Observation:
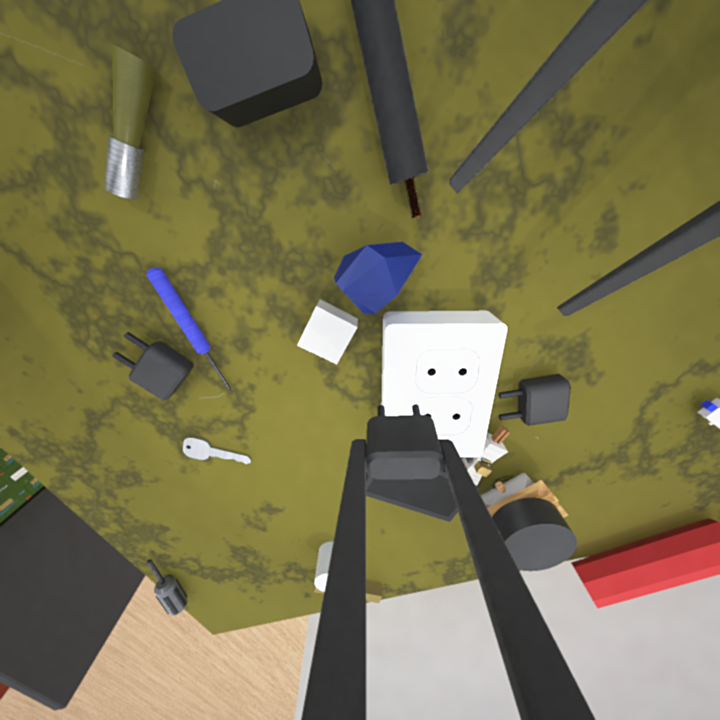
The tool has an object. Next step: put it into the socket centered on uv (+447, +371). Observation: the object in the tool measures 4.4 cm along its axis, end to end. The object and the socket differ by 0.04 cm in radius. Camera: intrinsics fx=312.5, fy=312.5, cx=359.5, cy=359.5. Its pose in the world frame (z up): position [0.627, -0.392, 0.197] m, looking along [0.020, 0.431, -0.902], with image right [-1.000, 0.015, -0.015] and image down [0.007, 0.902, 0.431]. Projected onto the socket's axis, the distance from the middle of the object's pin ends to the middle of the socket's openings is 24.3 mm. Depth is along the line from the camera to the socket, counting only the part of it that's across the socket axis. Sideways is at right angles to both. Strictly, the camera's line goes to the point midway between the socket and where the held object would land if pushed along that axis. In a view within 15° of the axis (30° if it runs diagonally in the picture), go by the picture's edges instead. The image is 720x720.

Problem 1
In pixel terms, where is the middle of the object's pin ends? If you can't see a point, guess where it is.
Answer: (398, 406)
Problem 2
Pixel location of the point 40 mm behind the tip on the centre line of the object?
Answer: (403, 461)
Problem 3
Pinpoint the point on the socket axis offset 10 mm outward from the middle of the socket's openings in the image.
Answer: (451, 379)
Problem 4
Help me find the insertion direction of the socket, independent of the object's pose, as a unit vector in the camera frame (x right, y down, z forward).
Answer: [0.02, -0.43, 0.90]
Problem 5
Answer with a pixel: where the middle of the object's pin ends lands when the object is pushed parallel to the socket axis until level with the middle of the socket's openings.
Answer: (394, 385)
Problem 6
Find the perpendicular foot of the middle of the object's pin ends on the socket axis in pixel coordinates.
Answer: (457, 392)
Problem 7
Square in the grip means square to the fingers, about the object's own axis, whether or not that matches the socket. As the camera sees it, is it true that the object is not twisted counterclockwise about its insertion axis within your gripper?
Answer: No
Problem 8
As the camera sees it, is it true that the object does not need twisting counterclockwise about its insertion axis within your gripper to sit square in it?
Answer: Yes
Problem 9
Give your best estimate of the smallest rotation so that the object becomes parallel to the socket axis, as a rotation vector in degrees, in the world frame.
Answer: [3, -2, 0]
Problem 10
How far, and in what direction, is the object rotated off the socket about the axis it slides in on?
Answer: 3.0 degrees counterclockwise
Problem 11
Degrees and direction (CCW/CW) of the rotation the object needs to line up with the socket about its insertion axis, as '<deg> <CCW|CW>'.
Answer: 3.0 CW
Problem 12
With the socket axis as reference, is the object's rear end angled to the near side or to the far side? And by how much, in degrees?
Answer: far side, 2.5 deg
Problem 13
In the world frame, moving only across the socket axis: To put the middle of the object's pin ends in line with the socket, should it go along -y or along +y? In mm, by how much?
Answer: -y, 9 mm
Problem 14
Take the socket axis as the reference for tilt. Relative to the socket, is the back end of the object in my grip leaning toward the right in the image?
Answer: No
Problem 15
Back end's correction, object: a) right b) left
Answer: a
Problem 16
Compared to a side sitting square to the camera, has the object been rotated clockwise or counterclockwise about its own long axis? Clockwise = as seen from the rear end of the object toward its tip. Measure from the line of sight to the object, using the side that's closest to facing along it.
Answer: clockwise
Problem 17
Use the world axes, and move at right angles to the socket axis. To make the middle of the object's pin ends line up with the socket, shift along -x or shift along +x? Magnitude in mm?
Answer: -x, 32 mm
